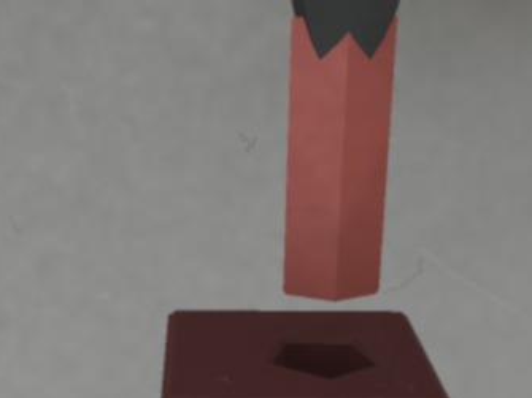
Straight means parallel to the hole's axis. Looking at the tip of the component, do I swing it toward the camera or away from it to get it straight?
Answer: Away
